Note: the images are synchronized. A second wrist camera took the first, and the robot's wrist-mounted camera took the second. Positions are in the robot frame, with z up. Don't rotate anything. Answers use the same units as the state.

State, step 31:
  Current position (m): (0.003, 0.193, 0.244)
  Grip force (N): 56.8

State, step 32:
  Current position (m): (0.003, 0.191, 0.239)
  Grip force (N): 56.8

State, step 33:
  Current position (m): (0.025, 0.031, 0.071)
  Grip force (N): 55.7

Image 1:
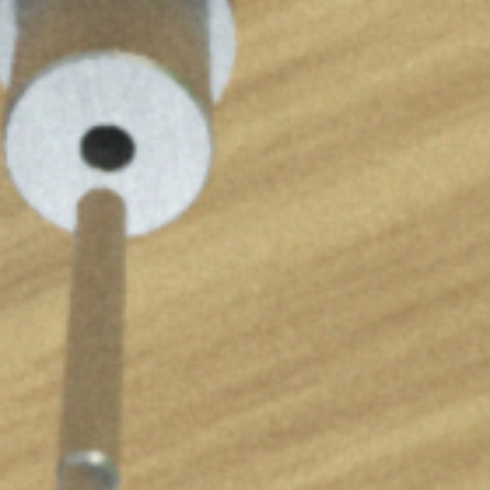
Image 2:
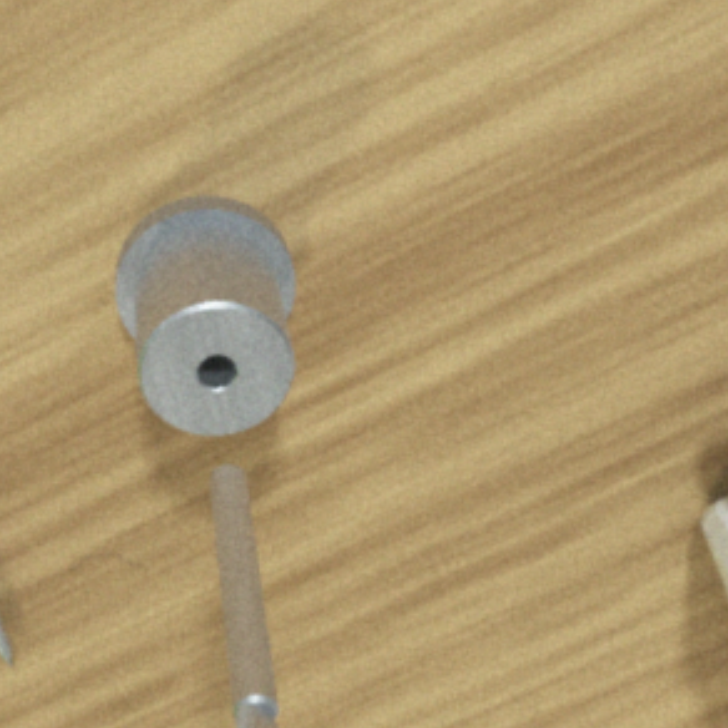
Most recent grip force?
55.7 N

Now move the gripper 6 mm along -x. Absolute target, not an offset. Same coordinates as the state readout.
(0.019, 0.031, 0.071)

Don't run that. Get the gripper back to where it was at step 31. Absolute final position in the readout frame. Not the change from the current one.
(0.003, 0.193, 0.244)

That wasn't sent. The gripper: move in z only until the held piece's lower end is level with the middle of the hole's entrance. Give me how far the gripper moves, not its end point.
(0.000, 0.000, -0.013)
